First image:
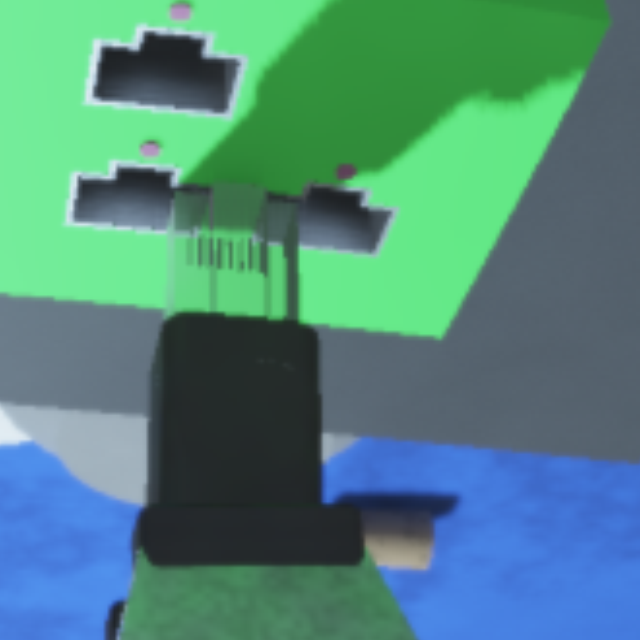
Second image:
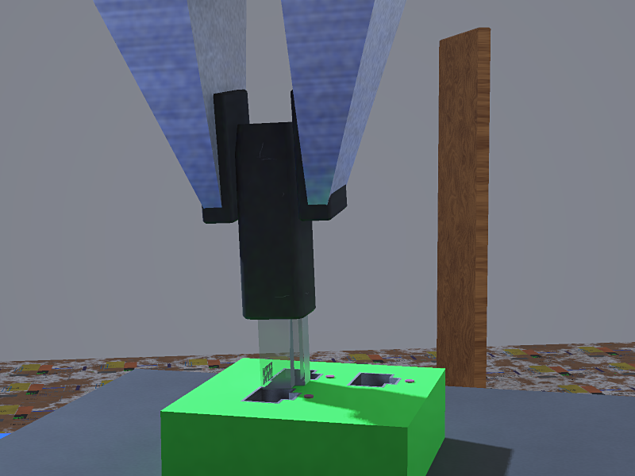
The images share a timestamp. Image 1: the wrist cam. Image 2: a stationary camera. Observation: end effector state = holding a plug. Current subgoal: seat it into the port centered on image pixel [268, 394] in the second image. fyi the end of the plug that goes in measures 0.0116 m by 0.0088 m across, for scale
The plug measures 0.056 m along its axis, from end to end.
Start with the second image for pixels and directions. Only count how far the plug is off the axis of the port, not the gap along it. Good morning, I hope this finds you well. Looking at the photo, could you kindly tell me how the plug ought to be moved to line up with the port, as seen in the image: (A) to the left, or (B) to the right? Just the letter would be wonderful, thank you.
A
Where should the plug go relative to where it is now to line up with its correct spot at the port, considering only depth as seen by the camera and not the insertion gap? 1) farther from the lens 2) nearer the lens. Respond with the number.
2
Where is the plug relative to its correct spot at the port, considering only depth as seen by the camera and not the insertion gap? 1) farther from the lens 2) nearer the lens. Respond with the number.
1
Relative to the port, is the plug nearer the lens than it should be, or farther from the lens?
Farther
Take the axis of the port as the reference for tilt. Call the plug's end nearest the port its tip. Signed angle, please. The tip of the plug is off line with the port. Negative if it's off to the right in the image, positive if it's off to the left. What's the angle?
-2.2°
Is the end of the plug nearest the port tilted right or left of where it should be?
right
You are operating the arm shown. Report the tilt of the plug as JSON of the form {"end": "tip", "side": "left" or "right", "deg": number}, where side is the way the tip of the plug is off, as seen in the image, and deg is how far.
{"end": "tip", "side": "right", "deg": 2.2}
